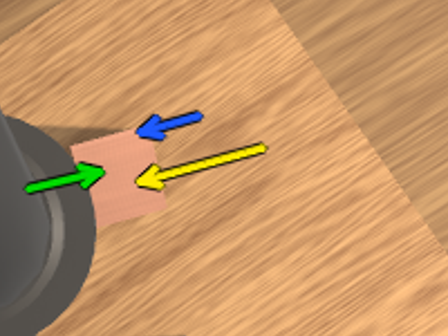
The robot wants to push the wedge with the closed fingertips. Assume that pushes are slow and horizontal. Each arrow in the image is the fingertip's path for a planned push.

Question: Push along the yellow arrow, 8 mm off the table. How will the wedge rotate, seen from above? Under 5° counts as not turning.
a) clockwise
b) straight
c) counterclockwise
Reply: a
